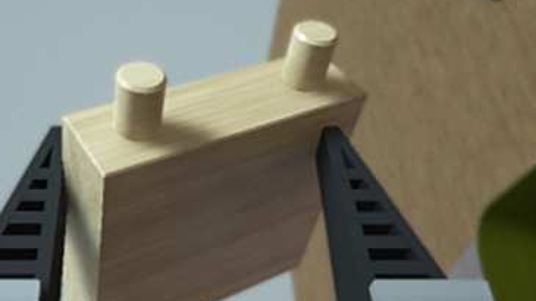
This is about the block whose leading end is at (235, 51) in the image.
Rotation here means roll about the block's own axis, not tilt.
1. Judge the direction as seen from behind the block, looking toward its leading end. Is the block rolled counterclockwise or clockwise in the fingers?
clockwise
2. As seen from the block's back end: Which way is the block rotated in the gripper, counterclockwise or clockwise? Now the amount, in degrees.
29° clockwise
